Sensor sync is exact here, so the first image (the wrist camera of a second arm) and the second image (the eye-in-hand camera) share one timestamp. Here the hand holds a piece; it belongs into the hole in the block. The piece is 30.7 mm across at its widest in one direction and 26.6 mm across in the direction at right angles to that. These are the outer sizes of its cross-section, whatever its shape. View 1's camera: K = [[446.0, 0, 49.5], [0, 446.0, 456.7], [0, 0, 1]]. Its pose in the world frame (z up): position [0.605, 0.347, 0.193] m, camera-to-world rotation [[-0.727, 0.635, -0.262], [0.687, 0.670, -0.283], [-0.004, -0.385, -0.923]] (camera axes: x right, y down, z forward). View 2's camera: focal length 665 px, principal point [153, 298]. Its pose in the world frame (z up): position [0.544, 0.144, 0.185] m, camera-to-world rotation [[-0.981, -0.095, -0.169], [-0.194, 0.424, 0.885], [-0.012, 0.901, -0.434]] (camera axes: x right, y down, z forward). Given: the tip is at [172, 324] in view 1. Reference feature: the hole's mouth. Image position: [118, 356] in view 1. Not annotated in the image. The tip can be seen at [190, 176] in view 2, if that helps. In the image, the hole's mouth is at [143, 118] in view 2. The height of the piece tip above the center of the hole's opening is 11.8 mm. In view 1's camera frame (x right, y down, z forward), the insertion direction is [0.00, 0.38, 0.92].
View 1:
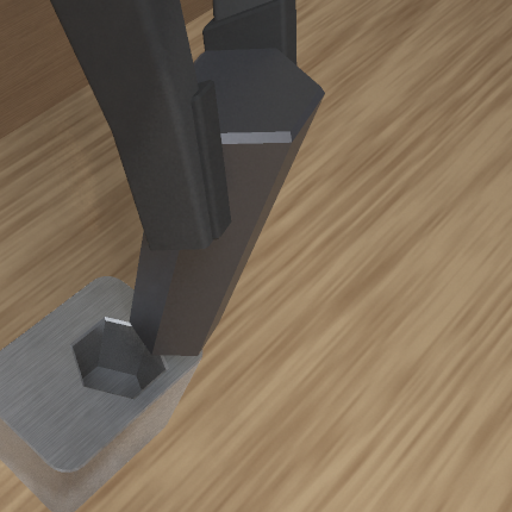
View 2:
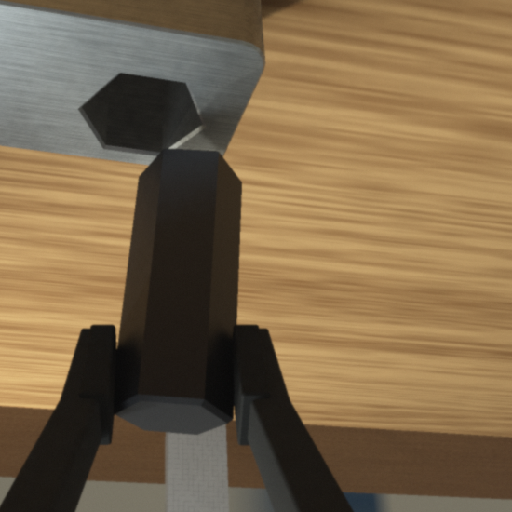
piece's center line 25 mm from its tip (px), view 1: [188, 273]
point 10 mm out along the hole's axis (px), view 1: [122, 339]
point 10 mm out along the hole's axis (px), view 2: [142, 145]
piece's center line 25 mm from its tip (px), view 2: [184, 248]
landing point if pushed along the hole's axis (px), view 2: [190, 144]
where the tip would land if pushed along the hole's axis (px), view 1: [165, 345]
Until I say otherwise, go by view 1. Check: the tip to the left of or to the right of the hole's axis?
right
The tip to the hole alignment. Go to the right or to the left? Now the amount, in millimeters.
15.2 mm left
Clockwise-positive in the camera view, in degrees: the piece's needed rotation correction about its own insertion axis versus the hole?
13°
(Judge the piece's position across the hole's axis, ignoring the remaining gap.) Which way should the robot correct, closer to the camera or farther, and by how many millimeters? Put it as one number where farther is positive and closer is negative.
-10.2 mm
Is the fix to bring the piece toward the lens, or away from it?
Toward the lens, 10.2 mm.
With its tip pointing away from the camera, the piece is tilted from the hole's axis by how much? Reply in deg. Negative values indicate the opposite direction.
+4
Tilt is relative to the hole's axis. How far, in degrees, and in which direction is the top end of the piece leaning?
3° to the left
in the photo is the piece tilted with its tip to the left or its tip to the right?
right
